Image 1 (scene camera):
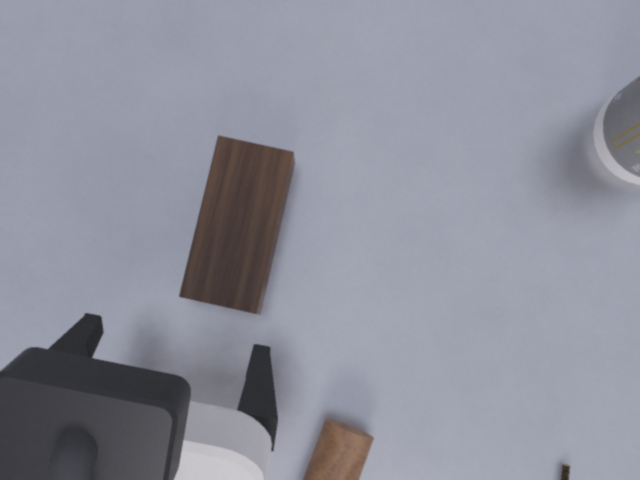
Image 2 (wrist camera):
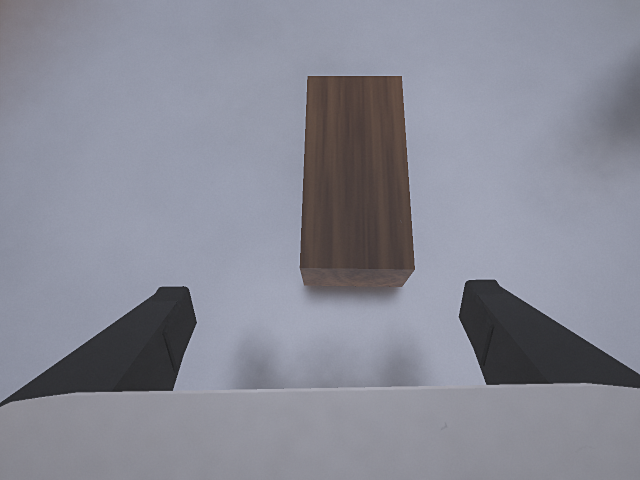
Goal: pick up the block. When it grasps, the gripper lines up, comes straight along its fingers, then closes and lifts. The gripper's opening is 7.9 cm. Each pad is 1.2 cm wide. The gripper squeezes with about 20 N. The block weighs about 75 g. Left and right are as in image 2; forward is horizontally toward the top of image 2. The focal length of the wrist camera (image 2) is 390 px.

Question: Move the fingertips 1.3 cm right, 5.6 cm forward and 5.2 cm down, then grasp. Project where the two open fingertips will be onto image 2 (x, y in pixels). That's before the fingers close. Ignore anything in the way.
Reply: (269, 208) and (438, 204)

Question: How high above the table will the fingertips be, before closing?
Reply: 1.1 cm

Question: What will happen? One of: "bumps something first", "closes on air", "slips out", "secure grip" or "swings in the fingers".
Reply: secure grip

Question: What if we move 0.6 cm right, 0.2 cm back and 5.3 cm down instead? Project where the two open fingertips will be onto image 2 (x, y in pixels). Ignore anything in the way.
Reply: (248, 334) and (436, 330)
